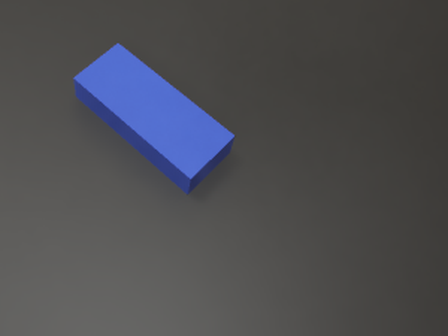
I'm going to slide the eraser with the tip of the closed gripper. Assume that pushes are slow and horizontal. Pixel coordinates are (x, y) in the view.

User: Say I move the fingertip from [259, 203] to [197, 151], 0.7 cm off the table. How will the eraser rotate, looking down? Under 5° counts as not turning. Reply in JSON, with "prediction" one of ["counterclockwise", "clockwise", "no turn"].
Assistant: {"prediction": "no turn"}
